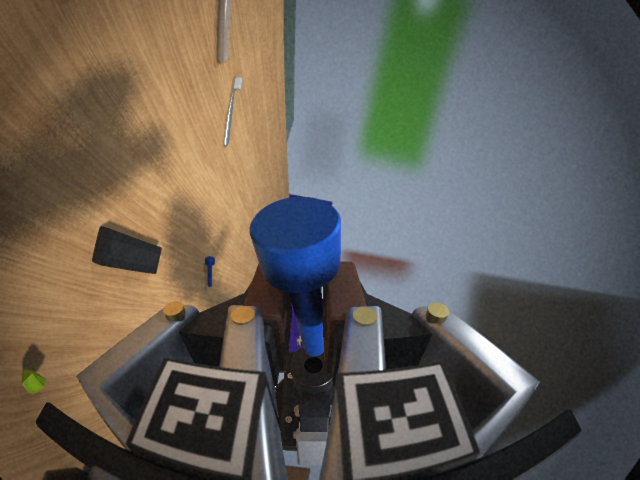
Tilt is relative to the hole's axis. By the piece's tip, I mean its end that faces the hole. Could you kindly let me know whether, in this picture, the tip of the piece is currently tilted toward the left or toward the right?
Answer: The tip is tilted toward the right.

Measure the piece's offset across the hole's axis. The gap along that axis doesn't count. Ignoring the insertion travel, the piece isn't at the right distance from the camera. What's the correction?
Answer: Move it farther from the camera.
